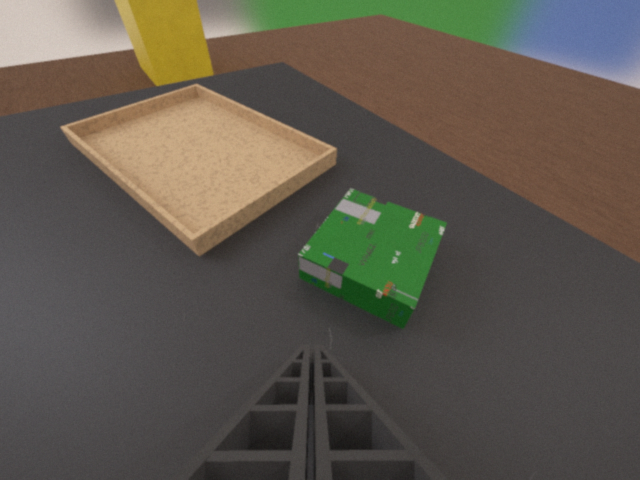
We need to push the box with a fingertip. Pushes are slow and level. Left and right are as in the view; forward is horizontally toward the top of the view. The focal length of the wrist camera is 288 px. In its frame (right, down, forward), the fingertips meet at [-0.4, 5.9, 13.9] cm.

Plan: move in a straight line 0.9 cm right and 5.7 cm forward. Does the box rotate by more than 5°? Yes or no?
Yes

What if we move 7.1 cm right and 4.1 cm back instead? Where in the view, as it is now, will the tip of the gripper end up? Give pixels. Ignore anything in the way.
[490, 471]
